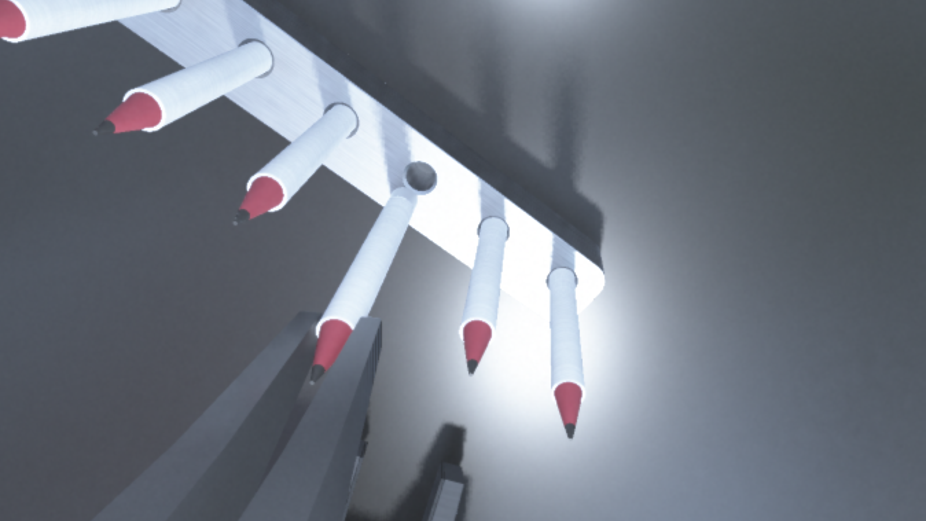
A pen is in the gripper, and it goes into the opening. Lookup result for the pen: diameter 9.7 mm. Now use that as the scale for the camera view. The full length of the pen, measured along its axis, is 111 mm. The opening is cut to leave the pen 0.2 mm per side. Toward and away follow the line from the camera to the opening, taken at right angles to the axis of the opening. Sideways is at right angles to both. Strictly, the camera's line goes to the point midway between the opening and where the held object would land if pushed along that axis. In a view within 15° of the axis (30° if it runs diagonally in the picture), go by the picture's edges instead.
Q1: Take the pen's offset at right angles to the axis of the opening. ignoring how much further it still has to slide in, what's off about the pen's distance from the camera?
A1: it's too far
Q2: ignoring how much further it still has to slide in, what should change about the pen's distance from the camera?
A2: make it closer
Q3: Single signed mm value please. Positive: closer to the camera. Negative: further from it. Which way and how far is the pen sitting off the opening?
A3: -9.7
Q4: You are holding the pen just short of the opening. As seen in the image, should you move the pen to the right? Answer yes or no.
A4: Yes
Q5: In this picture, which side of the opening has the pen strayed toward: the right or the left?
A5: It has strayed toward the left.
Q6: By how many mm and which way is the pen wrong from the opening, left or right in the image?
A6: 1.6 mm left
